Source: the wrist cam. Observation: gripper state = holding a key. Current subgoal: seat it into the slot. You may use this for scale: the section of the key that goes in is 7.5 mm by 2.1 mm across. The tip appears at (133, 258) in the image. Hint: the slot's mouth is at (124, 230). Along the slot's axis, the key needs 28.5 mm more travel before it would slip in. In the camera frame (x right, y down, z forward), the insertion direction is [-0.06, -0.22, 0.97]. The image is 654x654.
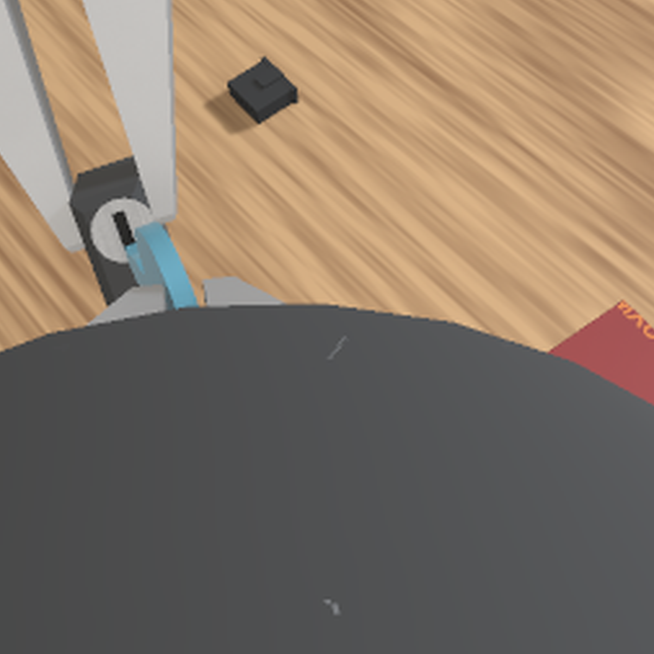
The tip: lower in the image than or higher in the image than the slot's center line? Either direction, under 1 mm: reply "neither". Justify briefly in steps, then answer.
Tip at (133, 258), slot at (124, 230)
Gap along the axis ≈ 28.5 mm
Pushed straight in, it lands at (136, 220)
Its miss has a component of 10.1 px toward the top of the picture
Scale that way ≈ 4.76 px/mm
Offset = 10.1 / 4.76 = 2.1 mm
=> higher
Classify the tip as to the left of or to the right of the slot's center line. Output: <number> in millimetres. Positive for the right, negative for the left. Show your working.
Tip at (133, 258), slot at (124, 230)
Gap along the axis ≈ 28.5 mm
Pushed straight in, it lands at (136, 220)
Its miss has a component of 11.8 px to the right
Scale that way ≈ 4.92 px/mm
Offset = 11.8 / 4.92 = 2.4 mm
=> 2.4
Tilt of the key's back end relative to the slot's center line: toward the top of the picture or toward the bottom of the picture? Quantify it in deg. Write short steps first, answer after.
Tip at (133, 258)
30 mm back along its center line: (163, 293)
If it were straight, that would be at (129, 311)
The difference has a component of 15.7 px toward the top of the picture
At about 6.17 px/mm, that's 15.7 / 6.17 = 2.5 mm
Its back end leans asin(2.5 / 30) = 5° that way, so its tip points toward the bottom of the picture
=> up, 5 deg
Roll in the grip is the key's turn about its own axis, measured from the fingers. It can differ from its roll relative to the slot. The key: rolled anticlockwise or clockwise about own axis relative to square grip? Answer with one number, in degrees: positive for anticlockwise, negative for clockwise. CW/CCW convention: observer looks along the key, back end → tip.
12
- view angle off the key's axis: 14 deg
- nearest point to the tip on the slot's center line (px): (120, 269)
